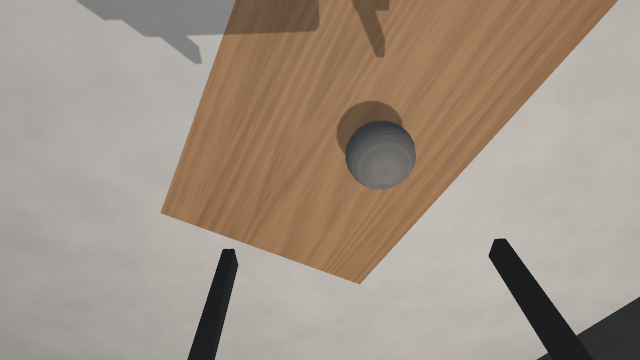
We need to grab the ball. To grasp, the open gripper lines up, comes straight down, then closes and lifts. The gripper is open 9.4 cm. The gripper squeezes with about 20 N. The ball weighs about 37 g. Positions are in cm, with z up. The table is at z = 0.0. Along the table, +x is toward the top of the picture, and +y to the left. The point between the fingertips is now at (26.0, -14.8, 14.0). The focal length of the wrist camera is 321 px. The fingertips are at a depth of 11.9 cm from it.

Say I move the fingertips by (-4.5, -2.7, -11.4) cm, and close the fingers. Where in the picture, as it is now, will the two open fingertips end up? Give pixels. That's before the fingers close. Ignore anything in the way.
(312, 185) and (437, 180)

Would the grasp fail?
Yes

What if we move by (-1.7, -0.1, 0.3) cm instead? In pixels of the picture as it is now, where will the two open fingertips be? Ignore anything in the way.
(243, 291) and (481, 282)

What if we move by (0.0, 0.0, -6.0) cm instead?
(259, 171) and (436, 164)
